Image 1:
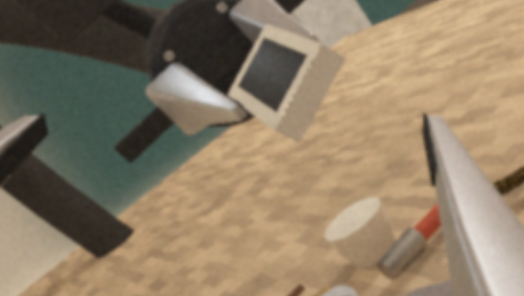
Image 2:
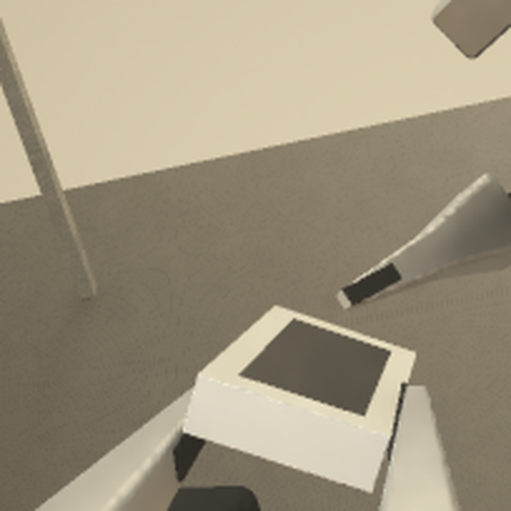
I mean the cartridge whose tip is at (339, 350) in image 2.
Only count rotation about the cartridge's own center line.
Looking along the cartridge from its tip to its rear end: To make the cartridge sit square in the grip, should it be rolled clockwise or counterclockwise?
Clockwise
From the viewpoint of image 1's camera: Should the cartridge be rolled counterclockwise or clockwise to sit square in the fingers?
Clockwise
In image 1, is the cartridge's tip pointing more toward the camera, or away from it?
Toward
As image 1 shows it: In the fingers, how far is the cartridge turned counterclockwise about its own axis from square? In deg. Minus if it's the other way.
+19
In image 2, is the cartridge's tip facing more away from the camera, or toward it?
Away
